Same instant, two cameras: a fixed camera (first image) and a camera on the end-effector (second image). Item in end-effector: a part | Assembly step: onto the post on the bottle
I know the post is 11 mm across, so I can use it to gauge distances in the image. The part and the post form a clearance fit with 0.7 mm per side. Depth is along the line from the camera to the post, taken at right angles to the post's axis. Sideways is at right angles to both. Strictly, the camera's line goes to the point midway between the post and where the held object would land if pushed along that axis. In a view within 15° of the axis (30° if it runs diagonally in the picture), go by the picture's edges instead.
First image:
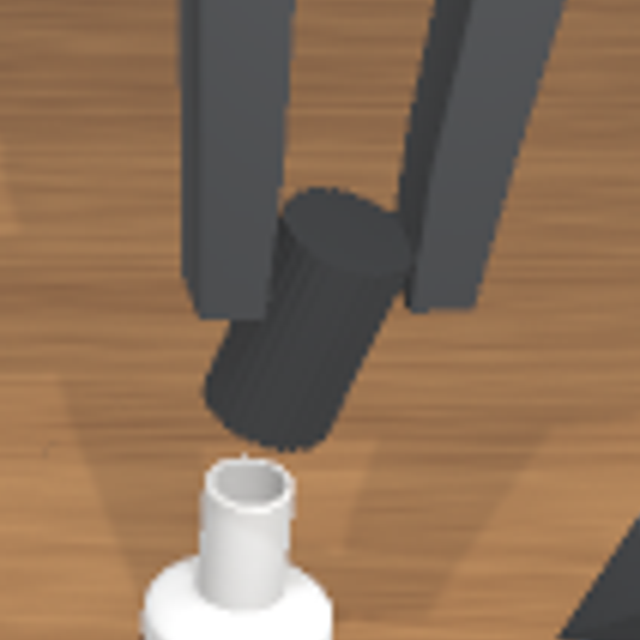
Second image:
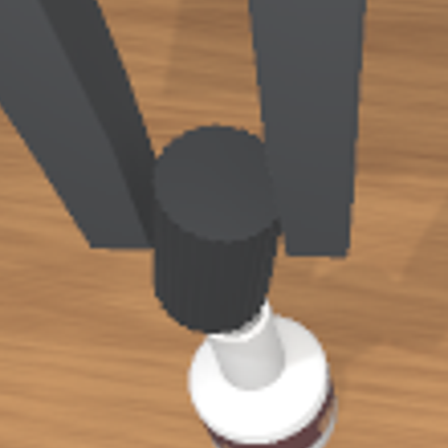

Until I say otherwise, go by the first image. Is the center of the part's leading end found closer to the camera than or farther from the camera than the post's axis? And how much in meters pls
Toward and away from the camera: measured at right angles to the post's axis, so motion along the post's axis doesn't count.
closer, 0.0040 m

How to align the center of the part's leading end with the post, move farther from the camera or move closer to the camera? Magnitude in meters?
farther, 0.0040 m

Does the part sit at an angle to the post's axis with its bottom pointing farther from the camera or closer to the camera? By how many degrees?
farther, 1 degree

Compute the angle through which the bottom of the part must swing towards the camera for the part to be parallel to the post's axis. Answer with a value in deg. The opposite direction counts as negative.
1

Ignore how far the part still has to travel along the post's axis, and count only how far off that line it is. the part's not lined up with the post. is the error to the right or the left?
to the right

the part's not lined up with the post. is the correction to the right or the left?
to the left

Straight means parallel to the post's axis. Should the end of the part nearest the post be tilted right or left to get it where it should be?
right

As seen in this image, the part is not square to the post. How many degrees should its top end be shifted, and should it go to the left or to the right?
16 degrees, to the left

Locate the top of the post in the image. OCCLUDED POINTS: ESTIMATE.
(249,482)

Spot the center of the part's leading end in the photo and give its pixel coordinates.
(266,407)

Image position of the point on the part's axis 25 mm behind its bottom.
(339,251)

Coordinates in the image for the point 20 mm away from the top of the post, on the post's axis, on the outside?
(260,352)

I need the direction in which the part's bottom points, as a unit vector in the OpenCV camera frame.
[-0.21, 0.75, 0.63]

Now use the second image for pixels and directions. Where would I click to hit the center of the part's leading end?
(211,282)

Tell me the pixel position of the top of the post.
(234,311)

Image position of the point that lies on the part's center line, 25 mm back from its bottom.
(220,195)

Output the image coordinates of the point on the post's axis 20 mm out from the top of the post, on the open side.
(207,237)

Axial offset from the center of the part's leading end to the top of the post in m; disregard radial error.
0.0148 m

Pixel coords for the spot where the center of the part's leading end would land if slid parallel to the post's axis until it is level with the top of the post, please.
(231,334)

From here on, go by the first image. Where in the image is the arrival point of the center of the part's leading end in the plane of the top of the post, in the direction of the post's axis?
(257,502)

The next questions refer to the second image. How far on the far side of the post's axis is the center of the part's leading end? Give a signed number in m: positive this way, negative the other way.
-0.0039

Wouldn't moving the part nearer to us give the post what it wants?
No
